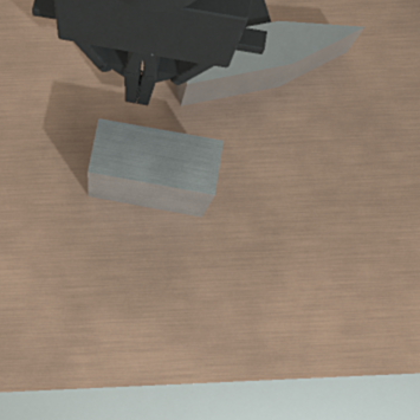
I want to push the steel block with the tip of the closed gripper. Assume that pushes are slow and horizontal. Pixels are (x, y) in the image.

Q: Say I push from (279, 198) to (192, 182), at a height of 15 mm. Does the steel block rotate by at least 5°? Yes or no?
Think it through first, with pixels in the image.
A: In the image, it goes mostly left.
The center of mass is at (152, 170). Projected to the push's height, it's at (151, 174).
The push's line passes through the center of mass.
Pushing left, through the center of mass, slides it with almost no turn.
Answer: No
